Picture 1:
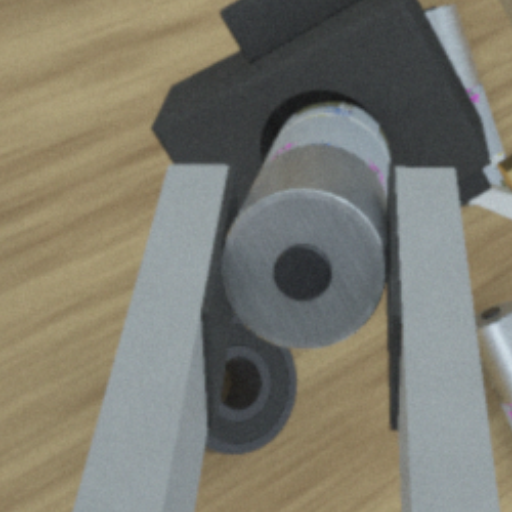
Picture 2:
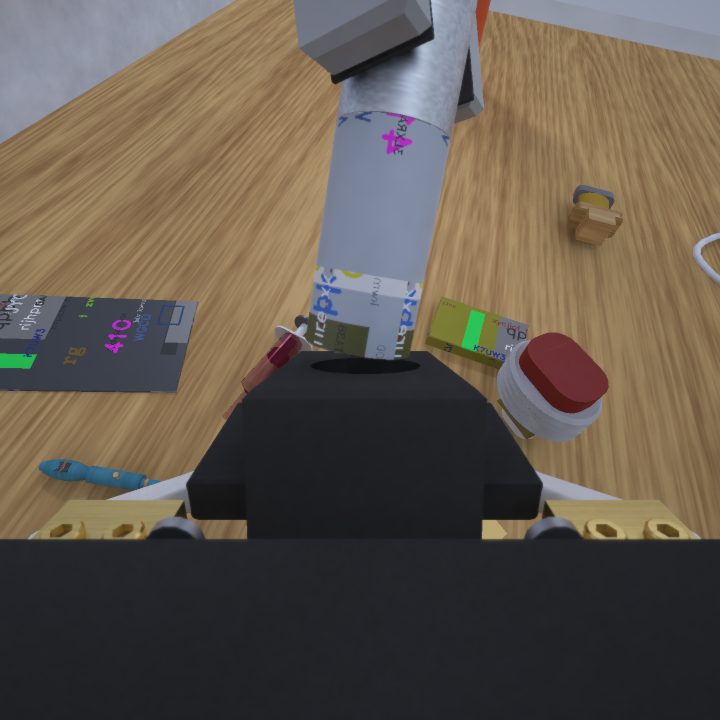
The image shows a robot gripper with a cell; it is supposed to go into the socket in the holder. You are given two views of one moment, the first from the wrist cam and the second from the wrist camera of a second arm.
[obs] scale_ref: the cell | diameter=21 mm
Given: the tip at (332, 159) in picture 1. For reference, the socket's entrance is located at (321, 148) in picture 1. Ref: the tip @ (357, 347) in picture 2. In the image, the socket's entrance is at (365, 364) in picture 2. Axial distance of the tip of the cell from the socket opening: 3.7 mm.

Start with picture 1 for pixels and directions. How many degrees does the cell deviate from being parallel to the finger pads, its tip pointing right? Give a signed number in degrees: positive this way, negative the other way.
2

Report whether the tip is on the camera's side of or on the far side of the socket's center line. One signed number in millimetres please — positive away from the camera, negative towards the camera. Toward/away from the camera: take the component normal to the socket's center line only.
0.5

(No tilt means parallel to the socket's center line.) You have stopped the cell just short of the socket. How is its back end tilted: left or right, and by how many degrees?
Left, 2°

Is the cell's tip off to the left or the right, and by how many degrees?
The right, 2°

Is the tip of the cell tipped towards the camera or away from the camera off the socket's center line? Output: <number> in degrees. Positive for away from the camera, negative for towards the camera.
10

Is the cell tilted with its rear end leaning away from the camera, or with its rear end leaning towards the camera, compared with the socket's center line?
Towards
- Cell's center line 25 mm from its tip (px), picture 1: (324, 190)
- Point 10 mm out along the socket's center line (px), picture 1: (319, 168)
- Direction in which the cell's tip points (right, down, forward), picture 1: [0.02, -0.19, 0.98]
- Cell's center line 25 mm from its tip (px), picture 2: (378, 219)
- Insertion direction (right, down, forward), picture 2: [0.00, 0.99, 0.13]
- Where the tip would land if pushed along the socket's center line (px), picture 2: (357, 365)
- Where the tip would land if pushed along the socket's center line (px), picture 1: (332, 151)

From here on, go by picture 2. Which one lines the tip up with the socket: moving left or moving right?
Right

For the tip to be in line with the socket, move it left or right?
Right
